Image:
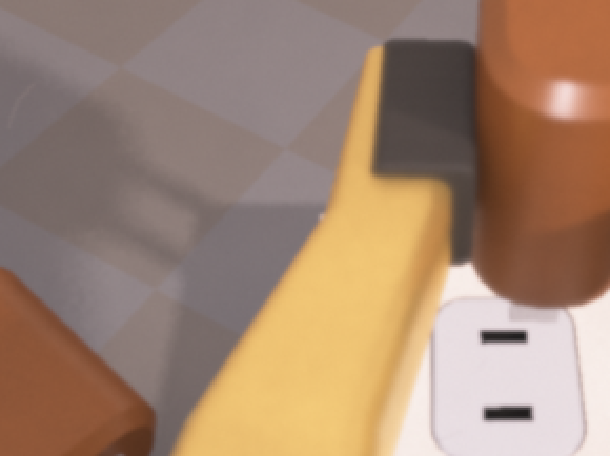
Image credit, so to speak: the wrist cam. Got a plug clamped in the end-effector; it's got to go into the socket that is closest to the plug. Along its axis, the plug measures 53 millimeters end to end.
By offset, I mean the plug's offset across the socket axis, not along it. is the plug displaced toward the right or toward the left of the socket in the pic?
toward the right
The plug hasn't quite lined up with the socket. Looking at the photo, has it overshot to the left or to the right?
It has overshot to the right.
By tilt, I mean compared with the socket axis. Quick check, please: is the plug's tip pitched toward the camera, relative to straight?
No
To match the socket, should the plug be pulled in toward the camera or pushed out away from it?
Pulled in
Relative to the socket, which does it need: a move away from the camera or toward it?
toward
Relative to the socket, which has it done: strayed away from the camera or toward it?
away
